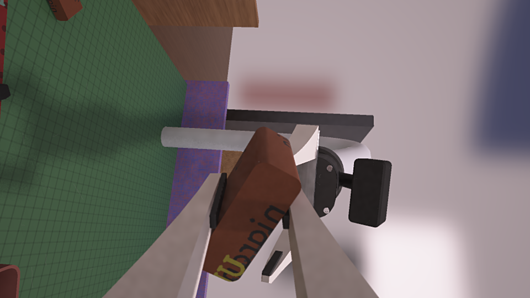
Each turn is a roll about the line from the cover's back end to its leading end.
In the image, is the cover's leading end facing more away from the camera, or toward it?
away
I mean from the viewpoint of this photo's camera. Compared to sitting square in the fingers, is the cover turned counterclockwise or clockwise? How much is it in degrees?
clockwise, 29 deg
